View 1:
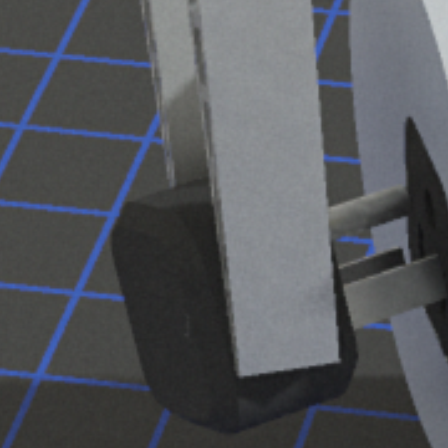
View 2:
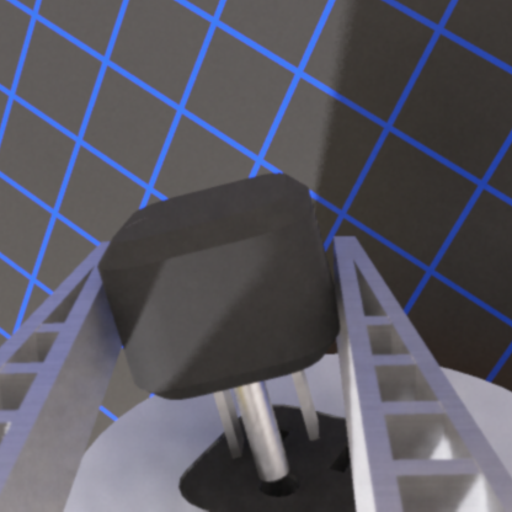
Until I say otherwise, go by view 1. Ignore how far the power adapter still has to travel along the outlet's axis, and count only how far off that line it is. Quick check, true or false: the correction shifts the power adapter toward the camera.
False
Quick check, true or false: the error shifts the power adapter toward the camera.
True
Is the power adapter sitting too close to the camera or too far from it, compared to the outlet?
Too close
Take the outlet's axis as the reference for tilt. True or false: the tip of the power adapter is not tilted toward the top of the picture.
False
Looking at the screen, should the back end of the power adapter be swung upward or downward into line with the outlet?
upward
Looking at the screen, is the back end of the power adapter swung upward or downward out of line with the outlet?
downward
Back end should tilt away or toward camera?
away
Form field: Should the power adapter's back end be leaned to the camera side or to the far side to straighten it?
The back end should be leaned 13° to the far side.
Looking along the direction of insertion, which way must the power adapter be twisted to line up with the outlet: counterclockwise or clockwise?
clockwise
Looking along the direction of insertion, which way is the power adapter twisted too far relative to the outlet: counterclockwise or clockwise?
counterclockwise
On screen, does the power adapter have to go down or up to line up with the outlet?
Down
